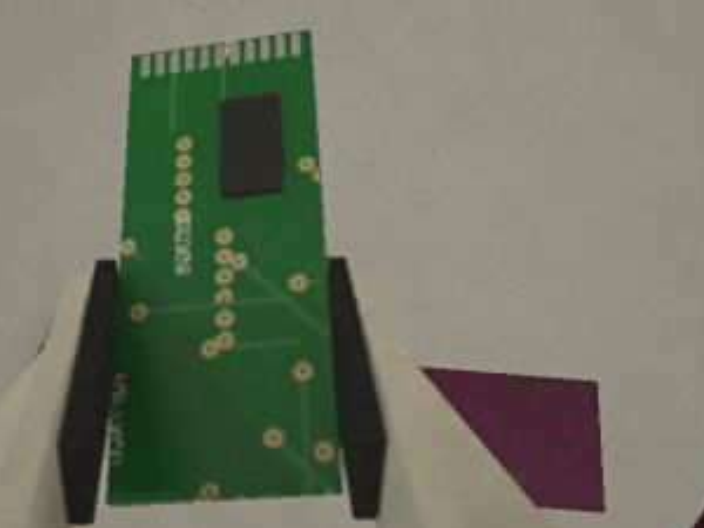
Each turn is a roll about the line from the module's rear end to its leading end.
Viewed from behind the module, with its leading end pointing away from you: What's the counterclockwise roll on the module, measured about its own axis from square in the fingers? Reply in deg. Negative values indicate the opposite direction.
13
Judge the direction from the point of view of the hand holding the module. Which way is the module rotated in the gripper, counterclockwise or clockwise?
counterclockwise
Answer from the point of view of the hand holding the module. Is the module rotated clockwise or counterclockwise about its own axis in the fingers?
counterclockwise
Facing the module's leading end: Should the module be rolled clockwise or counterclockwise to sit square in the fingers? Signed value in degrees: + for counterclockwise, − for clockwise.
13
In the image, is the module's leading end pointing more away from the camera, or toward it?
away
